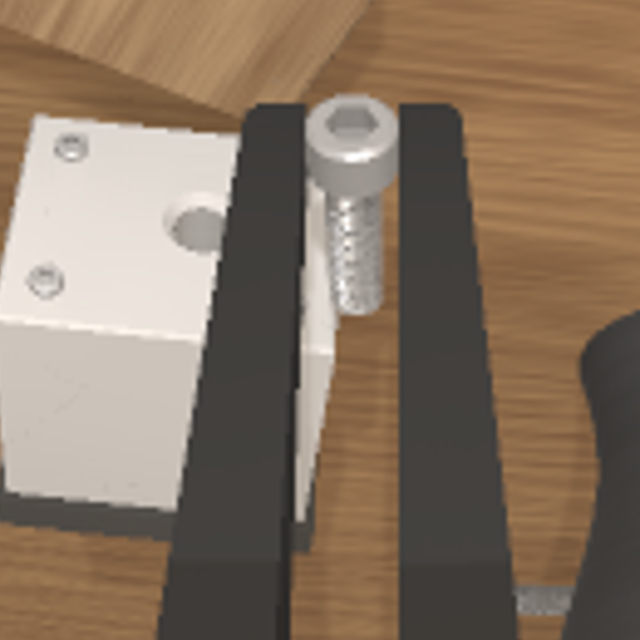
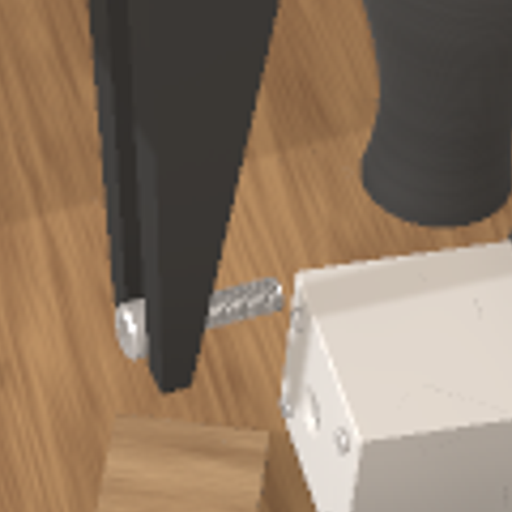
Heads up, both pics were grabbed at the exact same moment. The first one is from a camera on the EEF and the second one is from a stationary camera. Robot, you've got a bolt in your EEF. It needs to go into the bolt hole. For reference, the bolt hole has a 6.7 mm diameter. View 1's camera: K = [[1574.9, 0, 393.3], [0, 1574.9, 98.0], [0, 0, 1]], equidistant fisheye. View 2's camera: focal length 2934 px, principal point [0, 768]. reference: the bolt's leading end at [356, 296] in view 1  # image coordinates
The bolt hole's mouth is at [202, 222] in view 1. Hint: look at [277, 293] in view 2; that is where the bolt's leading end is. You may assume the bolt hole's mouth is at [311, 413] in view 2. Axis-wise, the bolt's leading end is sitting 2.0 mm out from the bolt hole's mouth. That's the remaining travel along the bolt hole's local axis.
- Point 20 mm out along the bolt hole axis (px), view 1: [212, 99]
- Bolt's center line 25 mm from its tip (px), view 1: [351, 138]
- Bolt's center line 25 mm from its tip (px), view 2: [136, 330]
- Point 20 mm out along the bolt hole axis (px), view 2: [193, 431]
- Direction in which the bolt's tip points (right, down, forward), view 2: [0.94, -0.27, 0.20]
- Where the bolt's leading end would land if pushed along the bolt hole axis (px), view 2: [288, 291]
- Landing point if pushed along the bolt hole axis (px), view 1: [353, 307]

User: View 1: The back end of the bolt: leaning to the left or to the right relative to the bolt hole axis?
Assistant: Left

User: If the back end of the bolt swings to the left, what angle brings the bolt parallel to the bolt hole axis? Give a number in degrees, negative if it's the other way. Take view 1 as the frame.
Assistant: -8.1

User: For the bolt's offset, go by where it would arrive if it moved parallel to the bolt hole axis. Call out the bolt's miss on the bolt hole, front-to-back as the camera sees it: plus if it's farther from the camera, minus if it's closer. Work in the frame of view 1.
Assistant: -10 mm

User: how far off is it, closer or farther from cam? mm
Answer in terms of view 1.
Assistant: closer, 10 mm

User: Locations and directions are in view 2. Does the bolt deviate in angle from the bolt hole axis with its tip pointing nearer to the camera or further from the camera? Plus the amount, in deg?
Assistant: Further, 5.3°

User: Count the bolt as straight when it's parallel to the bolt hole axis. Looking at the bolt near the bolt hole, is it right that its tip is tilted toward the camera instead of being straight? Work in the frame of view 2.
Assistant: No
